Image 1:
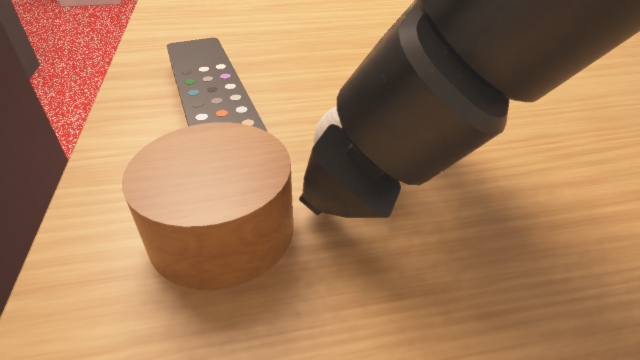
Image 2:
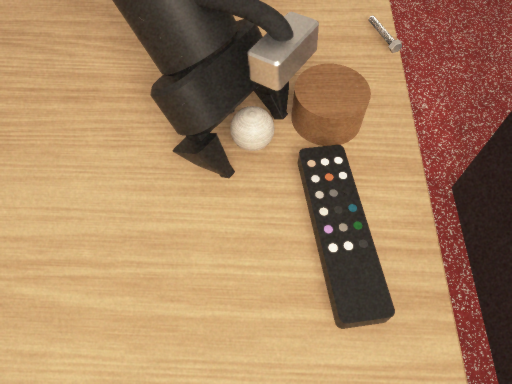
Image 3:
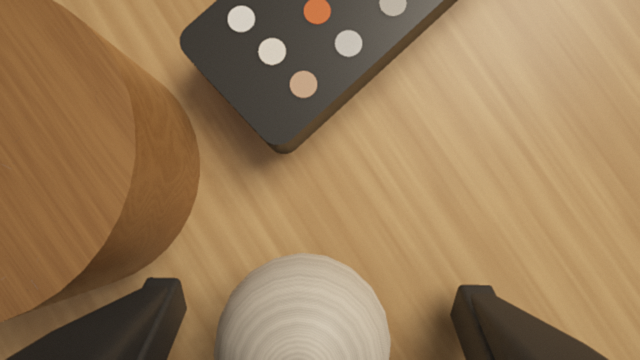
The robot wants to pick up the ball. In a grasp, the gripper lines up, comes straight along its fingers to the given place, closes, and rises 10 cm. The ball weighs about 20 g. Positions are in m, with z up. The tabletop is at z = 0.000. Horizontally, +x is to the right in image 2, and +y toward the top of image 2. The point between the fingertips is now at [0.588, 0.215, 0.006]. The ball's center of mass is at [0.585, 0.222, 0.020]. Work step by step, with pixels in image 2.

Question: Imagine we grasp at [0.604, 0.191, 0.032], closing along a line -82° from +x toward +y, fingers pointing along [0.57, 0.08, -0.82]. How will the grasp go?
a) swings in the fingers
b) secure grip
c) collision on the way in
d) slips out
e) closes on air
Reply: Open fingertips: [268, 115] and [282, 185]
Their height above the table: 0.032 m
Way in: a finger hits the ball at [255, 110].
Answer: c
